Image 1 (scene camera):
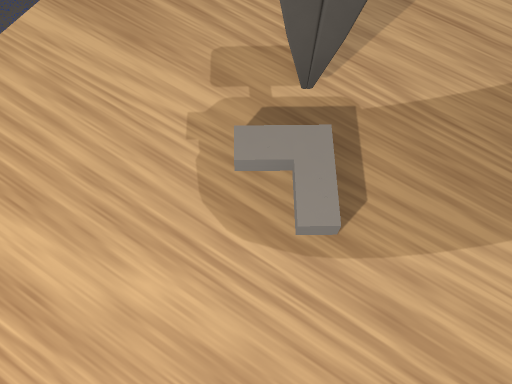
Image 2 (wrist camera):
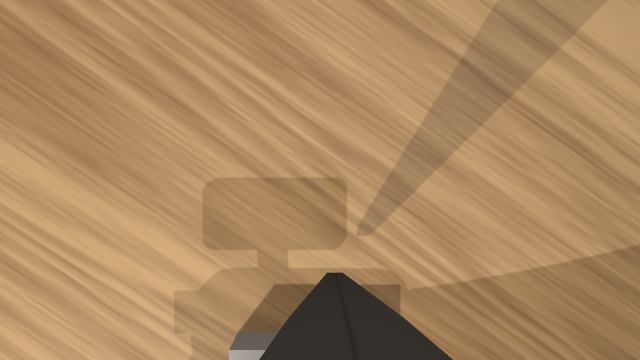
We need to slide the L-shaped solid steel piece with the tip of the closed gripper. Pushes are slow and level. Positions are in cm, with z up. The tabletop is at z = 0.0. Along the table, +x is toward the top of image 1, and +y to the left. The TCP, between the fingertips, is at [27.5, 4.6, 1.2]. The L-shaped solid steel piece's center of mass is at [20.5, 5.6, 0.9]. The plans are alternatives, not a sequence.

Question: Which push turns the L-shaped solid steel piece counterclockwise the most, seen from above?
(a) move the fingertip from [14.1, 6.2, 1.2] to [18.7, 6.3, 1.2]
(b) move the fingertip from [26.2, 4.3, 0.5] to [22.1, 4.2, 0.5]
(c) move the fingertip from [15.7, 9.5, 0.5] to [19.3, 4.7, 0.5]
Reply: (c)

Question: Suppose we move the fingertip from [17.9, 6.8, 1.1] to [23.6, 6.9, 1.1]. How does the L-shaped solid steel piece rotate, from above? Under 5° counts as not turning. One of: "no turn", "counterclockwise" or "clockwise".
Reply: clockwise

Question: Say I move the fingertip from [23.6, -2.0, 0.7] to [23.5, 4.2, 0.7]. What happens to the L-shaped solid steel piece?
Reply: It slides, and turns counterclockwise by about 15° (seen from above).

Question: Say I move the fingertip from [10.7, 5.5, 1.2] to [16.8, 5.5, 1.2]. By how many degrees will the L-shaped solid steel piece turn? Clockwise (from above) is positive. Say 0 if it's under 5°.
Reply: 0

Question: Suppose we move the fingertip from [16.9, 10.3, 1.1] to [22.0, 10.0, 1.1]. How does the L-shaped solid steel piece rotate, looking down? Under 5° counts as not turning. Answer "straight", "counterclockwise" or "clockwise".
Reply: clockwise

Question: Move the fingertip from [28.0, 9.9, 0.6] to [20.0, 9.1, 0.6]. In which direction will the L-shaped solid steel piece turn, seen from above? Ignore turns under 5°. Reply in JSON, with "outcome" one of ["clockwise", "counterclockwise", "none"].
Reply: {"outcome": "counterclockwise"}
